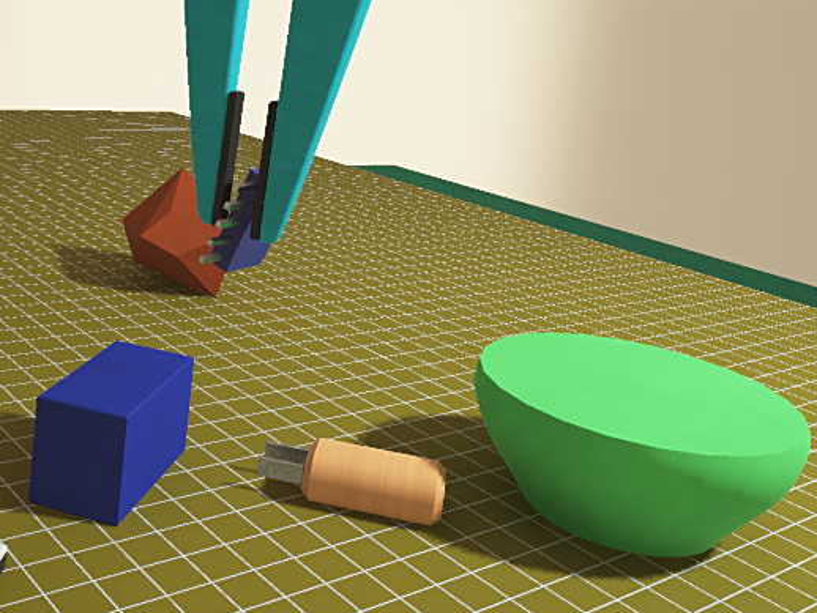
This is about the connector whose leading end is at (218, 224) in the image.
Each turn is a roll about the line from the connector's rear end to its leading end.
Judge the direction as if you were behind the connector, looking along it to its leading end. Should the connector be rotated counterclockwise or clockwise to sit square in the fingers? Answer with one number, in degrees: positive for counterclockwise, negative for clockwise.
-15
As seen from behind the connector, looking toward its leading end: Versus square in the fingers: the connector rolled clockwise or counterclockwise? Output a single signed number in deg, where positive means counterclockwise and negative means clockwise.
15
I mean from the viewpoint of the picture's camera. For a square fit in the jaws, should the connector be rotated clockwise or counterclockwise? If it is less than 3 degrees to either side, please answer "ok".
counterclockwise
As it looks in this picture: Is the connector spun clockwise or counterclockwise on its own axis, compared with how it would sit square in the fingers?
clockwise
